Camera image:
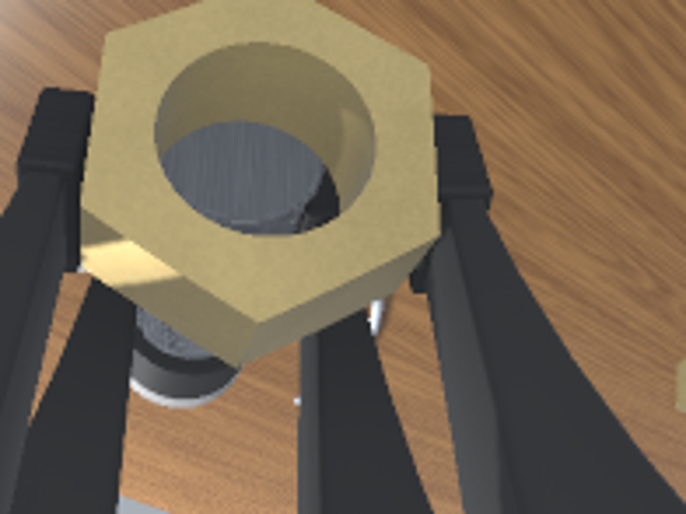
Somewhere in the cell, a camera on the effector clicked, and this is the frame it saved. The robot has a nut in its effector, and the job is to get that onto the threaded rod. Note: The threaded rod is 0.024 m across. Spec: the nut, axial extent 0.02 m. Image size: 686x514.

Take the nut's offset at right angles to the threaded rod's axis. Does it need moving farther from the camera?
Yes.

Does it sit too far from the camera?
No.

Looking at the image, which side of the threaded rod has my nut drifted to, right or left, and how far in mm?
Right, 2.7 mm

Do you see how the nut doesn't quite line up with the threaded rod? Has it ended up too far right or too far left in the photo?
It's ended up too far right.

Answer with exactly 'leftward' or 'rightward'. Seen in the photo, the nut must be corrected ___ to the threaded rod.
leftward
